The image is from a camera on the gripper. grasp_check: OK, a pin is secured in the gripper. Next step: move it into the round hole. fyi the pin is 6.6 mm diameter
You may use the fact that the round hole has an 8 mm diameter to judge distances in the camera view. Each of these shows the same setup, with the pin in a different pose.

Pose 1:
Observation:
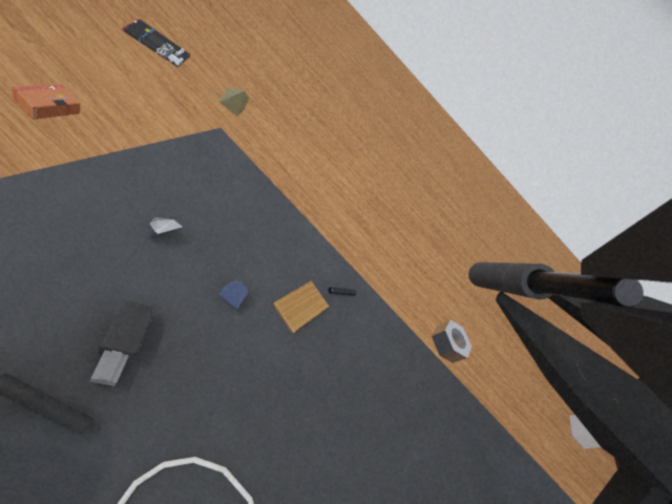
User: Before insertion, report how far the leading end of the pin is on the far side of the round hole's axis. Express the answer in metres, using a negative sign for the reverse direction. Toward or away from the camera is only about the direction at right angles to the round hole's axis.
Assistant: 0.0000
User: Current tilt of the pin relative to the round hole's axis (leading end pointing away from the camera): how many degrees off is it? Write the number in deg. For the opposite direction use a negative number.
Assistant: 0

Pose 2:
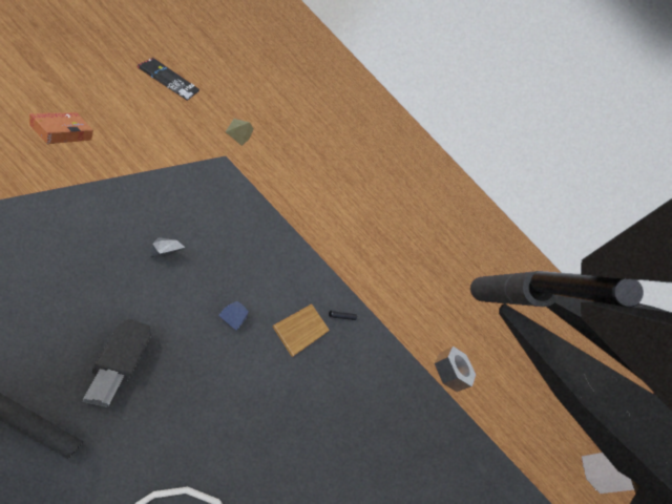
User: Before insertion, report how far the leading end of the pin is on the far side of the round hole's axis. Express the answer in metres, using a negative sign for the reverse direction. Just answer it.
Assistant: -0.0008
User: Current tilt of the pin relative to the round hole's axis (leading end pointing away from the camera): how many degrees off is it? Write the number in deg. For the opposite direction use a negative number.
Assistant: 0

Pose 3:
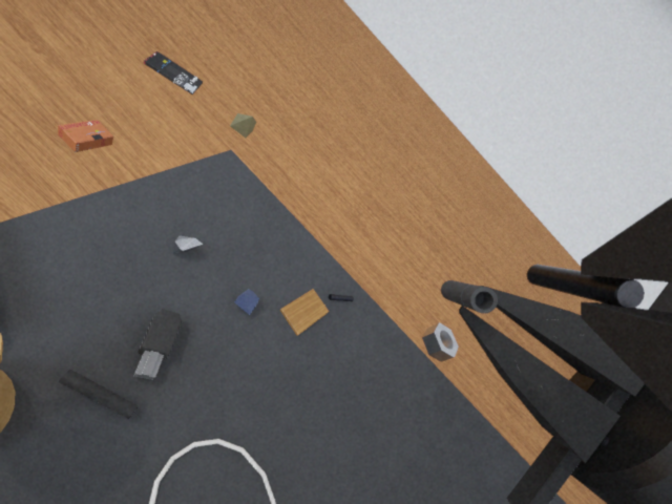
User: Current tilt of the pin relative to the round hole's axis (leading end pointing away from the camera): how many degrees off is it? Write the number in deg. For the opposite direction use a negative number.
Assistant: -4

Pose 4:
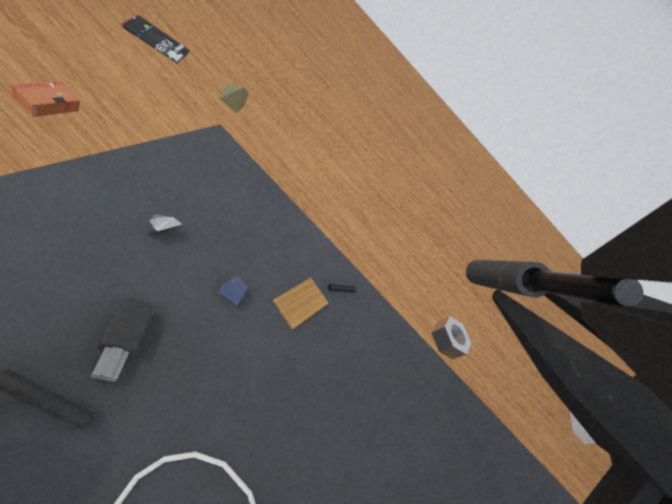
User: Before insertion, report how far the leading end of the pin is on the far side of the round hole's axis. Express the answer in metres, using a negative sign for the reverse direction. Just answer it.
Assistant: +0.0016
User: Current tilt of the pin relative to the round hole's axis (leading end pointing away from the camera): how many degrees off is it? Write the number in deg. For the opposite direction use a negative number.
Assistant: 0

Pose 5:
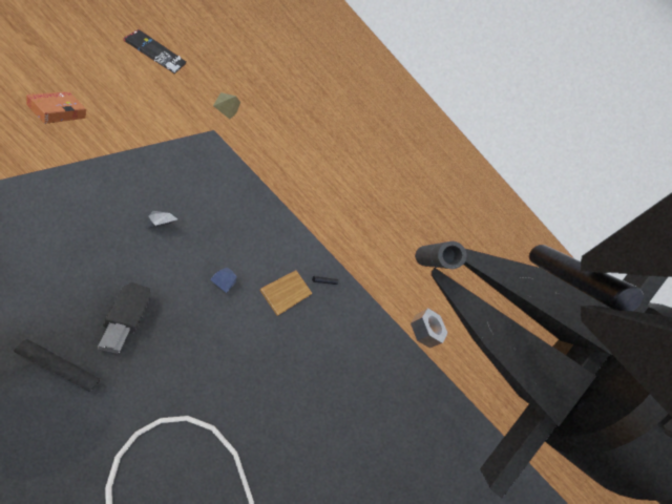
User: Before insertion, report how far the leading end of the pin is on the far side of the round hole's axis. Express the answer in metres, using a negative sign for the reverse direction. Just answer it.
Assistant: +0.0169
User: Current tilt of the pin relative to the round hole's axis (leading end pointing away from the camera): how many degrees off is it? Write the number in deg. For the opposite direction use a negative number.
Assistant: -3

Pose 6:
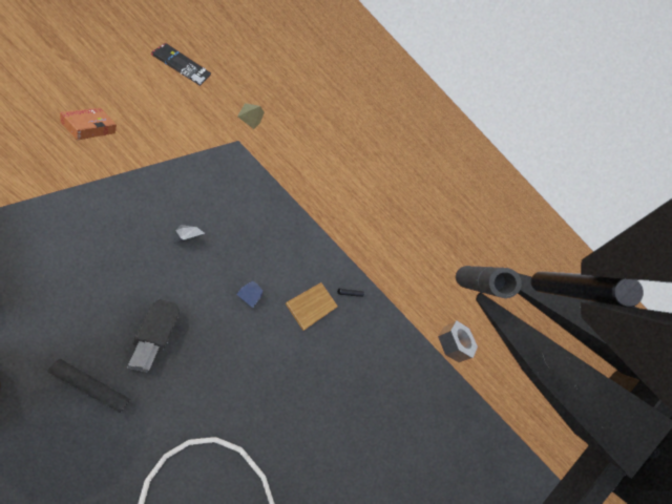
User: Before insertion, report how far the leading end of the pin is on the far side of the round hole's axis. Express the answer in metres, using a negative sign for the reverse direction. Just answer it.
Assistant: +0.0029
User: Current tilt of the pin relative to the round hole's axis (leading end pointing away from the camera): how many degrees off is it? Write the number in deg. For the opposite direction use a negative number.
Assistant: -3

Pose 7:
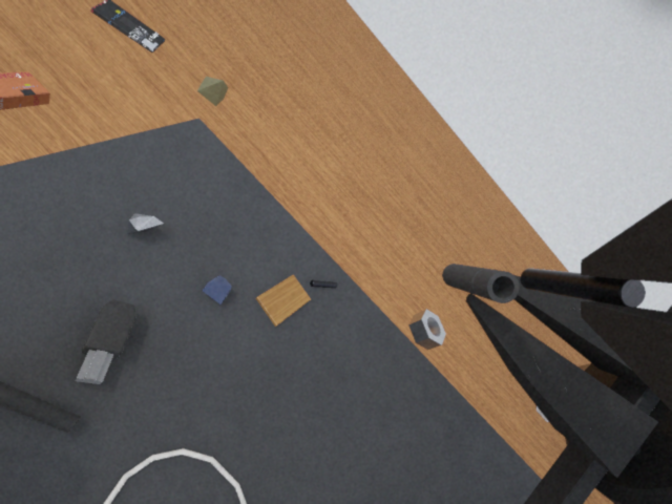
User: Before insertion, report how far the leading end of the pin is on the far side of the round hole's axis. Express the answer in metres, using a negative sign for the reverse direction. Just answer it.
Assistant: +0.0005
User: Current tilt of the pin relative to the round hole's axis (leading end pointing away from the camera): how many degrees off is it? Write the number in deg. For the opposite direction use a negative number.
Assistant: -5
